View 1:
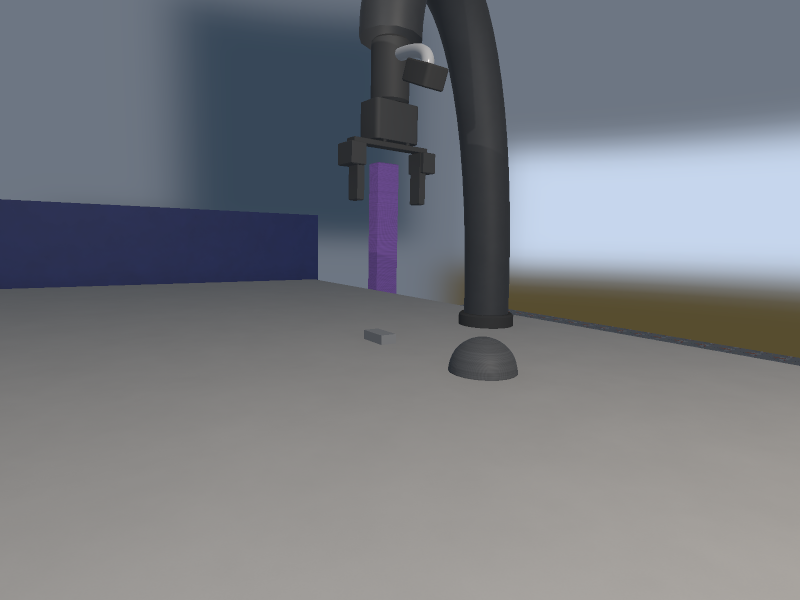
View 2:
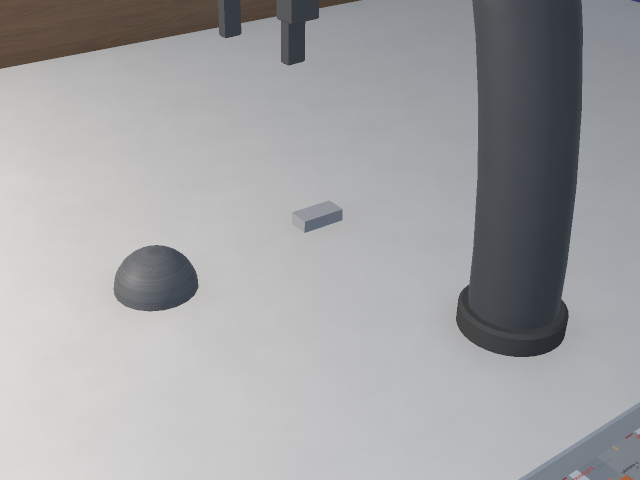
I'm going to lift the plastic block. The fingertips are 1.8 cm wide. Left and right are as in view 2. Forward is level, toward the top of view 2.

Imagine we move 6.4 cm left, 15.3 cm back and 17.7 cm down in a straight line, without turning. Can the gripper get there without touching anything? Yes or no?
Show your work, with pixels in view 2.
Path of the gripper's tip: (260, 48) to (176, 313)
Height above the table: 18.1 cm to 0.3 cm
After 20.1 cm, a finger hits the dome at (157, 247).
Answer: No
